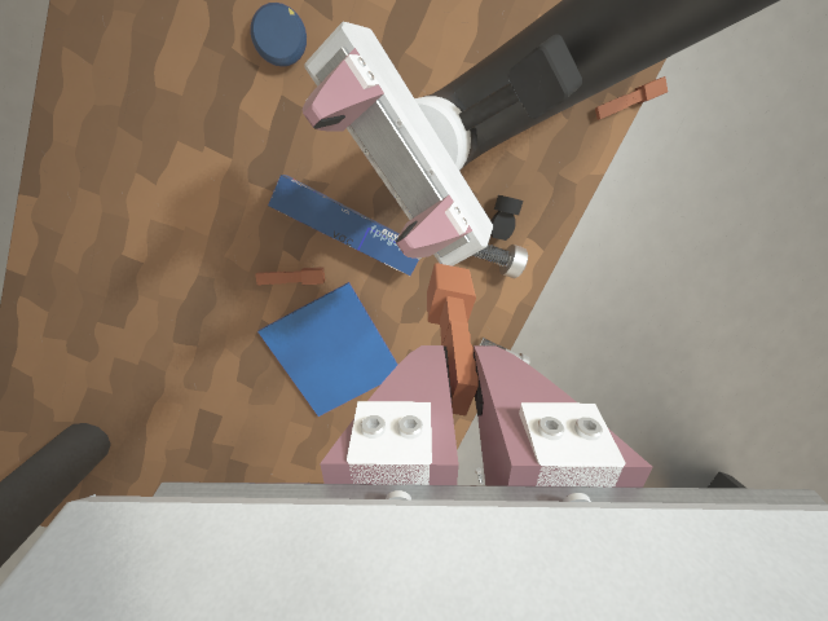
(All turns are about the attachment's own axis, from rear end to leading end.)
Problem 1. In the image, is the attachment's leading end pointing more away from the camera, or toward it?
away

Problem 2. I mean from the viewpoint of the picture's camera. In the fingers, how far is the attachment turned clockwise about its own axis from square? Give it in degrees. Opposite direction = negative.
12
